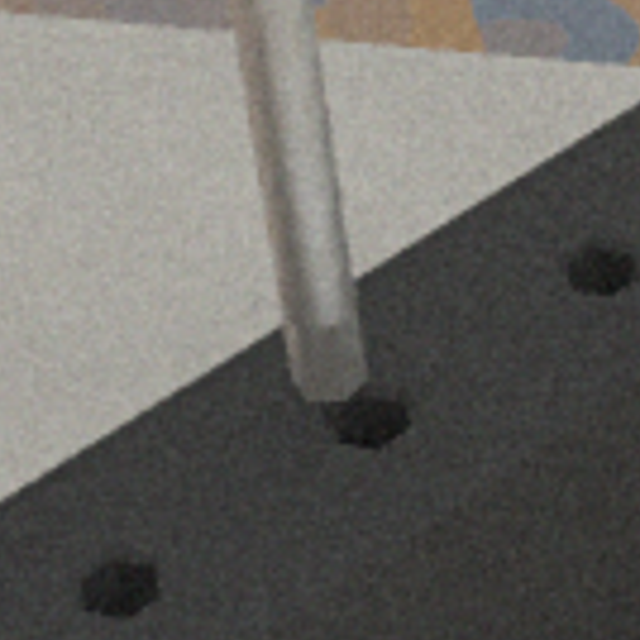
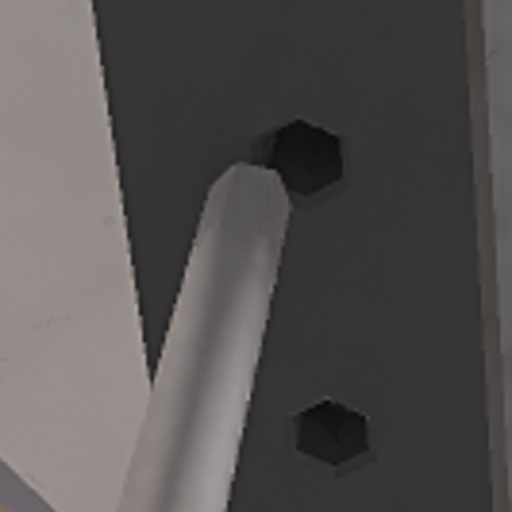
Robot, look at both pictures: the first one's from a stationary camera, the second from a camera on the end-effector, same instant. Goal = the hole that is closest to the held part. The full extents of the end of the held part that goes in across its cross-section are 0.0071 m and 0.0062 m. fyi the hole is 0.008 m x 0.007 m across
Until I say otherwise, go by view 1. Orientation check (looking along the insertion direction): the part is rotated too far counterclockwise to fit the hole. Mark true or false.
True

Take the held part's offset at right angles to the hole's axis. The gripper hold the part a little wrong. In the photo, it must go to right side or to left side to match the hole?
Right side

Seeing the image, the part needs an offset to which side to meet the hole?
The right

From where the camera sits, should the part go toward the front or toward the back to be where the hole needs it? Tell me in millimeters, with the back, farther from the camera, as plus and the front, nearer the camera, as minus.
-2.7 mm

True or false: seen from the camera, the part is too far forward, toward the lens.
False
